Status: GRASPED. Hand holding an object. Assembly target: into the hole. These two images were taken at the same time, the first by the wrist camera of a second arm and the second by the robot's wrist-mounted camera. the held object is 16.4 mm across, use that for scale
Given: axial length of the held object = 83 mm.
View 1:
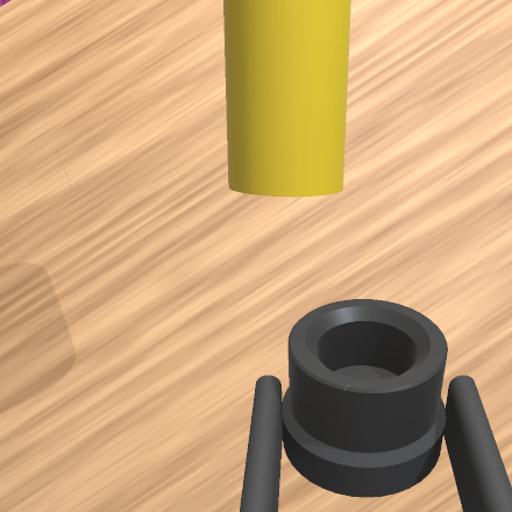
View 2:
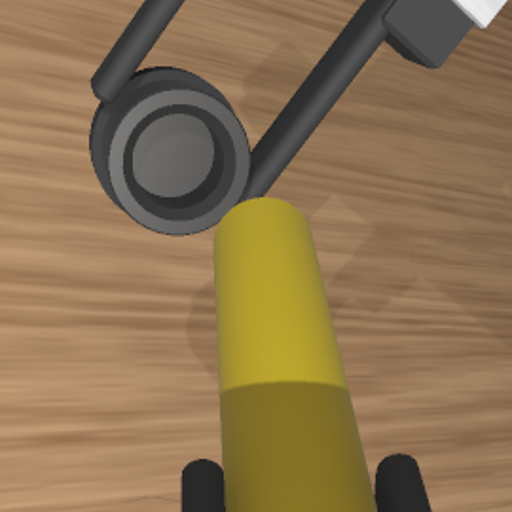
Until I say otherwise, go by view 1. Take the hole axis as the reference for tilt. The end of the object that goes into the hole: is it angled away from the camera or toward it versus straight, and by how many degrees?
Toward the camera, 13°
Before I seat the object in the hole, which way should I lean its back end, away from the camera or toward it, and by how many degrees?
Toward the camera, by 13 degrees.
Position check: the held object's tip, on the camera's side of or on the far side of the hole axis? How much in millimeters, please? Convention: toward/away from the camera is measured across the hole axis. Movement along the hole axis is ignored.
0.6 mm to the far side
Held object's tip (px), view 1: x=286, y=187
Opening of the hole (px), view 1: x=367, y=339
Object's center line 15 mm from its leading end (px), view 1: x=286, y=72
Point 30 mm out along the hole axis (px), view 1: x=378, y=163
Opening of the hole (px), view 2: x=180, y=164
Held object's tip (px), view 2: x=263, y=244
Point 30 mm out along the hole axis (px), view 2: x=209, y=198
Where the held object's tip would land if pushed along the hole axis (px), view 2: x=231, y=209
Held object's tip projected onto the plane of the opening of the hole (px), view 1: x=290, y=336
